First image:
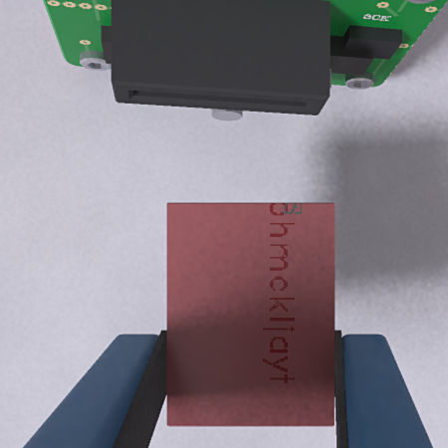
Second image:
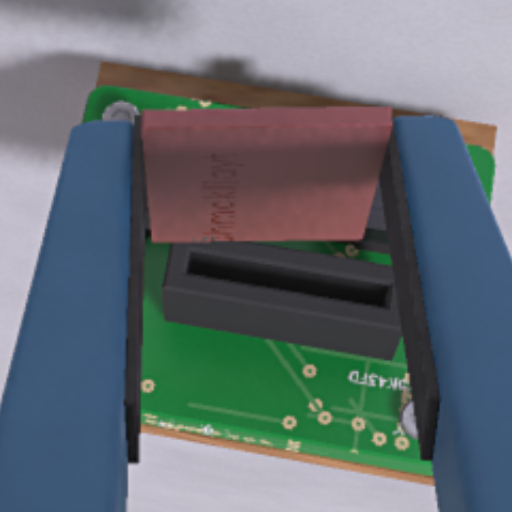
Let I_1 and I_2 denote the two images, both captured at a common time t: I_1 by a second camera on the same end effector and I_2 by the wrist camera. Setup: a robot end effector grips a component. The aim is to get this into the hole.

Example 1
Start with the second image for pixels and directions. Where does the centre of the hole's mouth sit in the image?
(287, 278)

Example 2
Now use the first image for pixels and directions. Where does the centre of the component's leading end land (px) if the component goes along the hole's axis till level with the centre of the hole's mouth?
(251, 102)

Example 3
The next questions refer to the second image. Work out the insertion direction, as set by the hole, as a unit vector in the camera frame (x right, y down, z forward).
[0.02, 0.36, 0.93]

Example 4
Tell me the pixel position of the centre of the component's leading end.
(256, 232)

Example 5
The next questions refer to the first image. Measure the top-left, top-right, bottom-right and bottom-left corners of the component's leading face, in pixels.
(166, 202), (334, 202), (334, 205), (169, 205)

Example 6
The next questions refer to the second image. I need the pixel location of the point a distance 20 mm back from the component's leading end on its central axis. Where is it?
(262, 165)

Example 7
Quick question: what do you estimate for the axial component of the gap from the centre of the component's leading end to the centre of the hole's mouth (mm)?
14.5

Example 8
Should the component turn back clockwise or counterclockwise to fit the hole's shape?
clockwise

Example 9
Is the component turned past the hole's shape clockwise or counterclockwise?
counterclockwise

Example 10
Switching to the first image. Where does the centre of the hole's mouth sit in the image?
(221, 101)

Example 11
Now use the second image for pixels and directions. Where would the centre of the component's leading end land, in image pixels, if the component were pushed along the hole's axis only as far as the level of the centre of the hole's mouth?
(253, 273)

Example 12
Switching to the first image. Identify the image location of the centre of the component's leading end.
(251, 203)

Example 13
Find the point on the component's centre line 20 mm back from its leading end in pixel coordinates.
(251, 342)

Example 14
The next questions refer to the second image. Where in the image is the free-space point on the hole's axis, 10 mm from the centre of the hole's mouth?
(291, 250)

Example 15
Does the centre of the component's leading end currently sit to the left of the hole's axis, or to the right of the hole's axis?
Left

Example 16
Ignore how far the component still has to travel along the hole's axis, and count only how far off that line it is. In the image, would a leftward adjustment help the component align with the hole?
No

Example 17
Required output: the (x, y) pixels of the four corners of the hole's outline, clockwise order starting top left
(190, 249), (389, 284), (386, 306), (185, 272)
